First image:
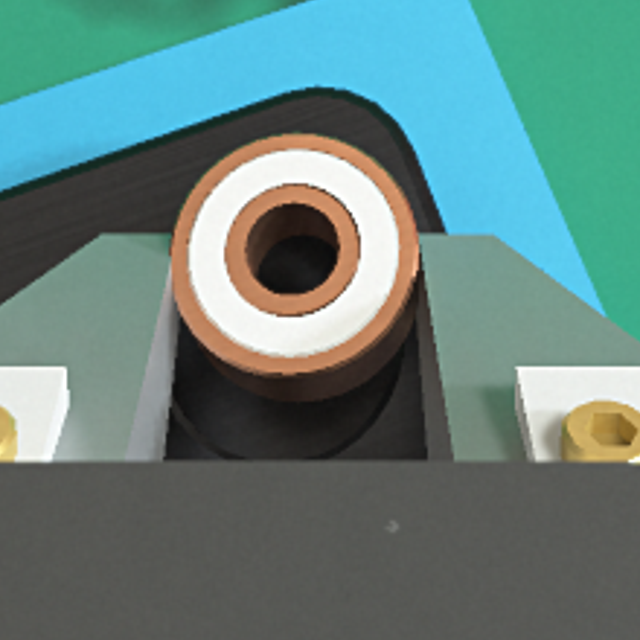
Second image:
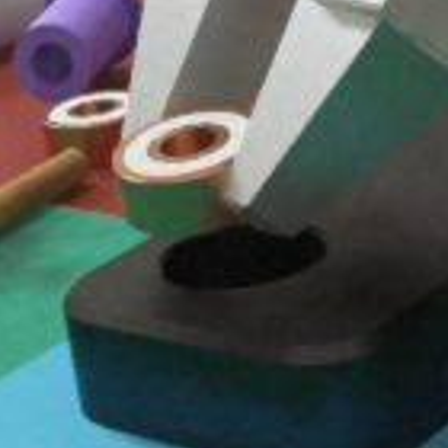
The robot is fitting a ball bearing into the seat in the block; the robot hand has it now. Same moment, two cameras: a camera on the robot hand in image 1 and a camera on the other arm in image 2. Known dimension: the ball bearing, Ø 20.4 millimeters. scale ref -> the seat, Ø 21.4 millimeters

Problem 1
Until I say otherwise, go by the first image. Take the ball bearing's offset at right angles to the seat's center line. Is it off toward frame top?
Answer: Yes
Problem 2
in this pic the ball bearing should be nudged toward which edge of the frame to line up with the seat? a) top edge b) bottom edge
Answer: b
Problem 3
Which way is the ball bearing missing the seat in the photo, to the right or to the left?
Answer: It's missing it to the right.
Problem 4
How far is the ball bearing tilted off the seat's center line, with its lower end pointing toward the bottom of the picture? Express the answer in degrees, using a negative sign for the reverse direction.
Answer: 6.9
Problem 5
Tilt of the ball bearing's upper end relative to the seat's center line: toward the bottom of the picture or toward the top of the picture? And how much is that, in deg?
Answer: up, 6.9°
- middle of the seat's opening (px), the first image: (278, 333)
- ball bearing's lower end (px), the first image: (301, 278)
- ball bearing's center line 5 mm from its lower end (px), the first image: (295, 259)
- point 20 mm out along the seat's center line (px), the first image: (265, 290)
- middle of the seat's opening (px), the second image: (242, 253)
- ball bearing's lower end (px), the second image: (201, 195)
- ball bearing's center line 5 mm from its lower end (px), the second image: (193, 161)
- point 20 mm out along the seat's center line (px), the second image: (218, 104)
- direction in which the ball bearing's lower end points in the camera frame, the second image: [0.24, 0.94, 0.24]
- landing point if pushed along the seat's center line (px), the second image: (212, 256)
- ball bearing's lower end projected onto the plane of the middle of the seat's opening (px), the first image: (304, 296)
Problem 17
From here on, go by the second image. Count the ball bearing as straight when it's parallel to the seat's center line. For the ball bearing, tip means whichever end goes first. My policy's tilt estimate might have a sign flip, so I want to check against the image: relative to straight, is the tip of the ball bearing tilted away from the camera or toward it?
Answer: The tip is tilted away from the camera.
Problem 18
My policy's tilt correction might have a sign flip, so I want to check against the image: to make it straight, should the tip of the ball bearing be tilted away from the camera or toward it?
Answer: The tip should be tilted toward the camera.
